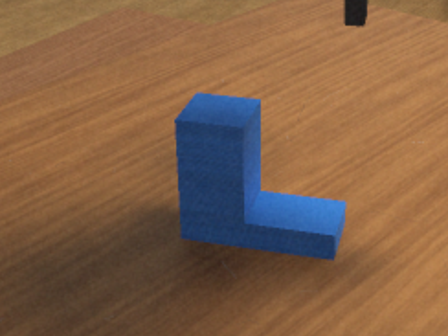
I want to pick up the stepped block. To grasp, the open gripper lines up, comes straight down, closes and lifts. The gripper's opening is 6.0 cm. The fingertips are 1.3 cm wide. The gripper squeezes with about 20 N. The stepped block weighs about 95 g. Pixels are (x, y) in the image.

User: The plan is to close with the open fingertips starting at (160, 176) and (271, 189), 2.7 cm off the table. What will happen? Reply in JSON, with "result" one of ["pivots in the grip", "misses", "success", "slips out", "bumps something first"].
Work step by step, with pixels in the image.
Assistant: Way in: clear.
The fingers overlap it by 4.1 cm from their tips.
Width at the pads: 3.4 cm
Once gripped, the pads press on it head-on.
Weight: about 95 g
Center of mass: (237, 182), 1.0 cm horizontally from the middle of where it's gripped
The pads can hold that.
Answer: {"result": "success"}
